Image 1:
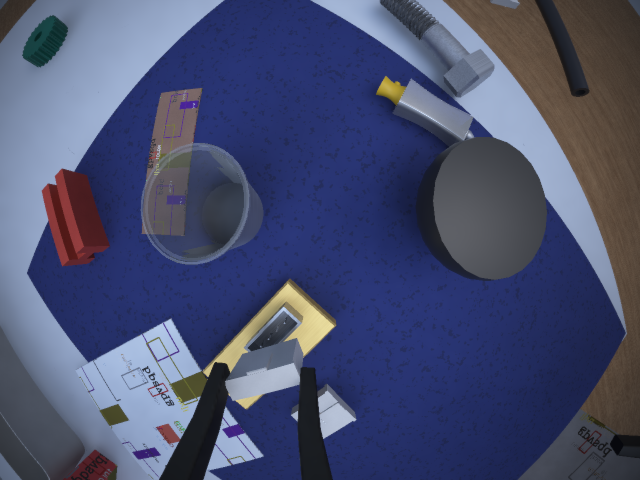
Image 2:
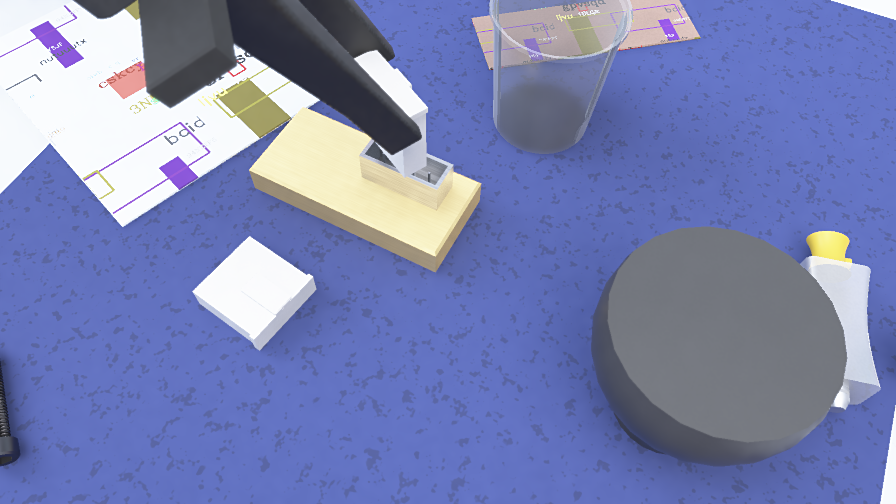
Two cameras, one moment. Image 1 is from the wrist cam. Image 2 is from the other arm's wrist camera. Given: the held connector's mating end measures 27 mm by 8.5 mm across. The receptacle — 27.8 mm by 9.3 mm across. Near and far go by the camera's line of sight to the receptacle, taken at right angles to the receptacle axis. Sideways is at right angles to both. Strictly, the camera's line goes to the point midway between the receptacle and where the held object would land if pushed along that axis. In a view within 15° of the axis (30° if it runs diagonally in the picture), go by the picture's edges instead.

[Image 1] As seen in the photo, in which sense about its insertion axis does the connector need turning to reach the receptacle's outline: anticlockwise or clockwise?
anticlockwise
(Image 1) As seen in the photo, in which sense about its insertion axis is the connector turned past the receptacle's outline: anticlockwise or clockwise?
clockwise
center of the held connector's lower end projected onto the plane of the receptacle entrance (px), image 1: [276, 345]
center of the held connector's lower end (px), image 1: [272, 354]
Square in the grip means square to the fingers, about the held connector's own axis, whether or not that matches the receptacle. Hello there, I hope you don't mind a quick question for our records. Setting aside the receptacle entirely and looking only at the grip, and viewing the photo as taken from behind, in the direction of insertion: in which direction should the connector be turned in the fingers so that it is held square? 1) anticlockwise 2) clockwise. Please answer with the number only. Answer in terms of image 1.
2
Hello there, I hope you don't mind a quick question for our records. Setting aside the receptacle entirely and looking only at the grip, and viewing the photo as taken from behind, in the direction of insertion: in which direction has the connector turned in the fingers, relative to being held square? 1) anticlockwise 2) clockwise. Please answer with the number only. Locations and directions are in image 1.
1
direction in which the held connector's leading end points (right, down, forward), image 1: [-0.01, -0.01, 1.00]
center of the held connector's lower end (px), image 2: [392, 144]
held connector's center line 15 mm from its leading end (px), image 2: [390, 114]
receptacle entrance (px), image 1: [271, 336]
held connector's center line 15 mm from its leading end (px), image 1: [267, 367]
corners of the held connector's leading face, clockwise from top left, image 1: [242, 353], [297, 337], [303, 353], [249, 369]
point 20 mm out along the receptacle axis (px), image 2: [404, 121]
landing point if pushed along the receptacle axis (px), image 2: [394, 167]
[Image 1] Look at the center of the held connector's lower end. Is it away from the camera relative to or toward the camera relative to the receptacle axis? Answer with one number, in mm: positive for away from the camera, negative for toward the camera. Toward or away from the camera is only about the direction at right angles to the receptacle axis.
3.5
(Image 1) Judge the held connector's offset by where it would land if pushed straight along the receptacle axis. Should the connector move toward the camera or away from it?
toward
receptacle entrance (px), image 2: [406, 160]
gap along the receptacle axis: 11.9 mm
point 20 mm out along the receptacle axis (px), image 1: [264, 350]
